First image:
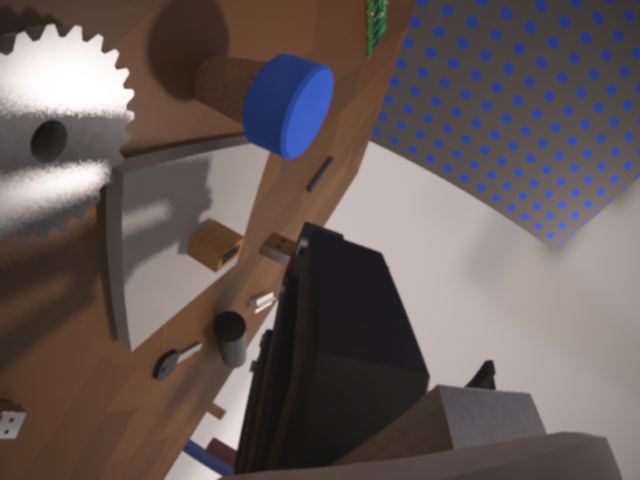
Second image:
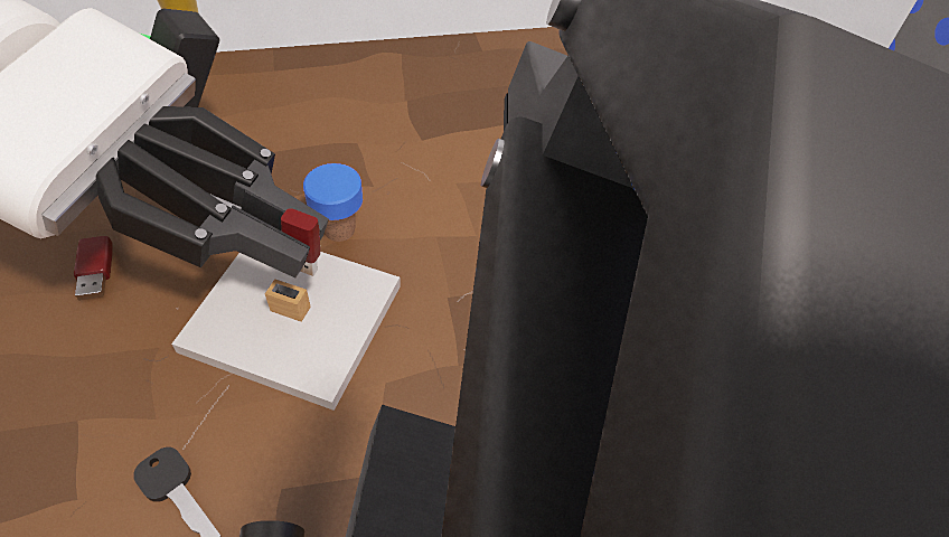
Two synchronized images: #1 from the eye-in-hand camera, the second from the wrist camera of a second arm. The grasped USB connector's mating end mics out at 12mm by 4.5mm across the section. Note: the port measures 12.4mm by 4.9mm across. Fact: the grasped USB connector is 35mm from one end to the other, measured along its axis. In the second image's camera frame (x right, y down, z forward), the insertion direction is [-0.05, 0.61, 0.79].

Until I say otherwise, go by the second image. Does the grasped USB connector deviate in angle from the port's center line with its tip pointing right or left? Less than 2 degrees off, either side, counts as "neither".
left
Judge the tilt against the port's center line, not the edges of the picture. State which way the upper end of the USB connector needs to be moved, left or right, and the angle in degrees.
Left, 5 degrees
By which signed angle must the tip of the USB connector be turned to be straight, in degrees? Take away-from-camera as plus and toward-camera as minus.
-2°
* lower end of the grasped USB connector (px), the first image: (266, 242)
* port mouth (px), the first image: (230, 254)
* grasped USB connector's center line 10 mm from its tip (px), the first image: (289, 252)
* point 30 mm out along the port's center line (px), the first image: (297, 292)
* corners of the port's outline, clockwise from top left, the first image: (222, 256), (240, 243), (238, 252), (220, 266)
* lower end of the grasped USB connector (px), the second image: (304, 268)
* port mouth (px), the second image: (285, 291)
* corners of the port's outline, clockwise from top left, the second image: (276, 283), (299, 291), (294, 299), (271, 291)
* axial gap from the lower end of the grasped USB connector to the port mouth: 10 mm
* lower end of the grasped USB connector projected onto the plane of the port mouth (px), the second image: (307, 281)
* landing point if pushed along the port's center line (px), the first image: (244, 230)
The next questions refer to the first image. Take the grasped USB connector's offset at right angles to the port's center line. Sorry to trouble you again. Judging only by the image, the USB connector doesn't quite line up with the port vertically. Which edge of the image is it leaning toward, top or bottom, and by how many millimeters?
Top, 11 mm
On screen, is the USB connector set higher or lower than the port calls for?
higher
